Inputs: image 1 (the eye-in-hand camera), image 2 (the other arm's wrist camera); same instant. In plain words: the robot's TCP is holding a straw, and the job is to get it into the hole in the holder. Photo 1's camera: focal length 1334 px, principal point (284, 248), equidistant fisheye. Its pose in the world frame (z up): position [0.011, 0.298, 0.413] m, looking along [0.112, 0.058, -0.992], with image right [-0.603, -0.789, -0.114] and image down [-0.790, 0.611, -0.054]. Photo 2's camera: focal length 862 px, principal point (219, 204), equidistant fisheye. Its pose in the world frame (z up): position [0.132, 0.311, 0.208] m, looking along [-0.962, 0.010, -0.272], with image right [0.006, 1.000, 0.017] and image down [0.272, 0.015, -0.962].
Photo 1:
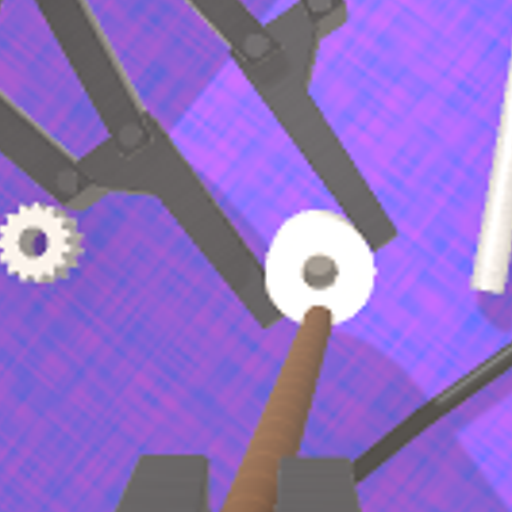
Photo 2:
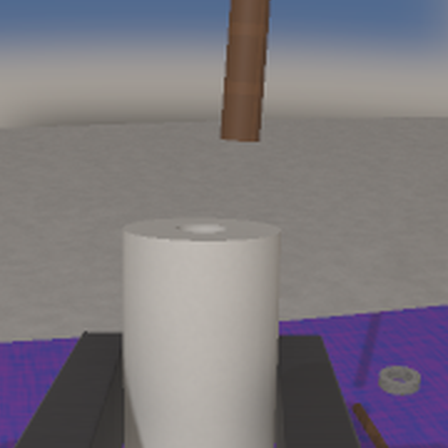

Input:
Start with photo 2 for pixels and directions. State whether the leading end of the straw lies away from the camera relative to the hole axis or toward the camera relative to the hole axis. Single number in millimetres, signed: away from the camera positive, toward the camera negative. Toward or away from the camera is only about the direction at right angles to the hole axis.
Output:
6

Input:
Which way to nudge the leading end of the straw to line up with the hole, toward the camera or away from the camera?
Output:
Toward

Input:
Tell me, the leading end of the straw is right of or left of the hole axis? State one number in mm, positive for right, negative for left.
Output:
5

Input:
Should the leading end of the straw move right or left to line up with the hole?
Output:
Left
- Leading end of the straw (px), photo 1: (318, 319)
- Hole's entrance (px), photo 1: (319, 272)
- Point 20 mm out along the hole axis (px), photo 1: (320, 283)
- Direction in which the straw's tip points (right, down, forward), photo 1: [0.07, -0.09, 0.99]
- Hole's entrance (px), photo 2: (202, 228)
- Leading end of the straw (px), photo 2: (239, 140)
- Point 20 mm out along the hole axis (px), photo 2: (204, 65)
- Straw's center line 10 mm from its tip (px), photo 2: (245, 62)
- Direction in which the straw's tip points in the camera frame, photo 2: [-0.08, 0.99, 0.13]
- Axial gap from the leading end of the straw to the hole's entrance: 11 mm
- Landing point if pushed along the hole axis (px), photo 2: (238, 222)
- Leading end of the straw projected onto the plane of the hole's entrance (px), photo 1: (318, 312)
